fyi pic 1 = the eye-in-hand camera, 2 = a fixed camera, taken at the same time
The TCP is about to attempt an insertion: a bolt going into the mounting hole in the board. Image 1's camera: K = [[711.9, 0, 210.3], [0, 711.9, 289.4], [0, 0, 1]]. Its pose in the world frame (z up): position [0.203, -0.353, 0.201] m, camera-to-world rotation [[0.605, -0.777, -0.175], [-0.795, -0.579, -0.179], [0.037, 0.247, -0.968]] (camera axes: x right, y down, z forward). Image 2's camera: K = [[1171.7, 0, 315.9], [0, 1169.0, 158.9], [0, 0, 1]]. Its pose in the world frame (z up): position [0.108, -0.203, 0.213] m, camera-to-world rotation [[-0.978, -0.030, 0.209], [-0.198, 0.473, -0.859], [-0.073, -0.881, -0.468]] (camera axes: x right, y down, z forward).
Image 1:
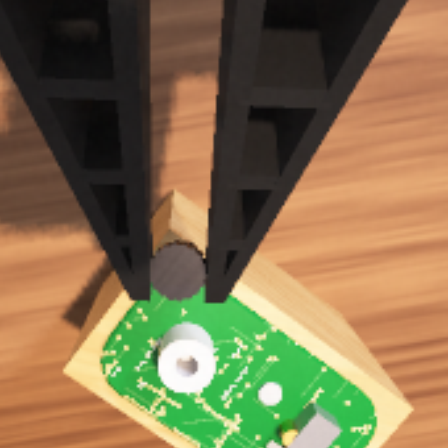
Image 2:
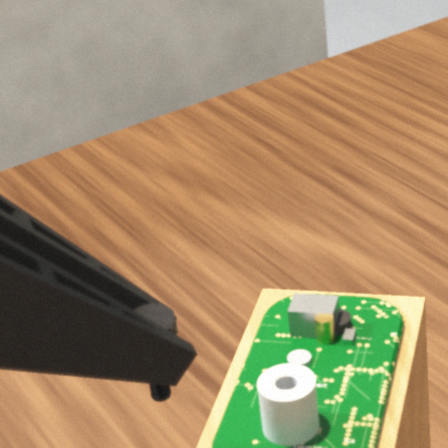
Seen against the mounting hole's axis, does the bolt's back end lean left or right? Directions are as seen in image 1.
left
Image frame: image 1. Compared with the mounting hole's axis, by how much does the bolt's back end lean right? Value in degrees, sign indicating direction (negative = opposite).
-6
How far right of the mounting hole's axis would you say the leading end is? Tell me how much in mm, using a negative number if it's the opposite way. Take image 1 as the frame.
+1
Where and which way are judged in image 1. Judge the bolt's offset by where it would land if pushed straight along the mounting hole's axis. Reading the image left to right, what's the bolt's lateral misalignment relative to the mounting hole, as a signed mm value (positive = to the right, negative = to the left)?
+1 mm
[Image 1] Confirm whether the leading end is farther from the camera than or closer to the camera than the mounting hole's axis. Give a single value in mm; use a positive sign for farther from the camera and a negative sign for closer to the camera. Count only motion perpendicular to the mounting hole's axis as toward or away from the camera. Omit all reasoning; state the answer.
-26
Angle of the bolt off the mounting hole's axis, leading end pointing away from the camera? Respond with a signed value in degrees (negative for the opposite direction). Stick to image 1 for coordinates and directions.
+1
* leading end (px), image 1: (188, 251)
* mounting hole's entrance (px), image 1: (186, 366)
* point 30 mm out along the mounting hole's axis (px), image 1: (187, 430)
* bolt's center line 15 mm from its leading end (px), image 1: (179, 267)
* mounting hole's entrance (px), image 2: (286, 382)
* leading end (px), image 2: (161, 395)
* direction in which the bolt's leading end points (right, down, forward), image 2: [0.04, 0.83, 0.55]
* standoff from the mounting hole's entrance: 7 mm
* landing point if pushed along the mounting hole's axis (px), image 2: (166, 424)
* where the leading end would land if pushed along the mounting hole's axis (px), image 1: (187, 244)
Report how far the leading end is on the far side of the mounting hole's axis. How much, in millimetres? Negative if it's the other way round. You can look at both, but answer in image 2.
-7
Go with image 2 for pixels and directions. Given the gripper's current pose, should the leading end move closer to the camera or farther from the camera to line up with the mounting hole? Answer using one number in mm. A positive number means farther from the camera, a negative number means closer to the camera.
+7
